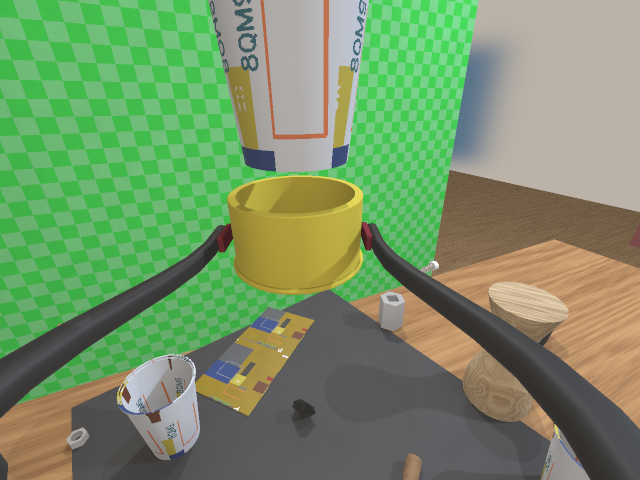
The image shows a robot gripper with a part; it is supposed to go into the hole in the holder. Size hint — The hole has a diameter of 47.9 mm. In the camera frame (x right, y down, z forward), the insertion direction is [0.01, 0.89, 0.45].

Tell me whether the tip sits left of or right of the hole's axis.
Right
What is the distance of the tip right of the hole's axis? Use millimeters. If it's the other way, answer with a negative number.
0.9
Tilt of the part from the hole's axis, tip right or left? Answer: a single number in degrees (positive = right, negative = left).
0.0
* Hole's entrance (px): (296, 192)
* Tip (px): (296, 159)
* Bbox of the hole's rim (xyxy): [235, 176, 355, 213]
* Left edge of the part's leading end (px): (245, 161)
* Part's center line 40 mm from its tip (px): (291, 31)
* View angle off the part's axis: 78.7°
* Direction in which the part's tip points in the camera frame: [0.01, 0.89, 0.45]
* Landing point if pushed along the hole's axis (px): (298, 193)
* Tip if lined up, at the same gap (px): (294, 158)
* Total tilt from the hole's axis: 0.0°
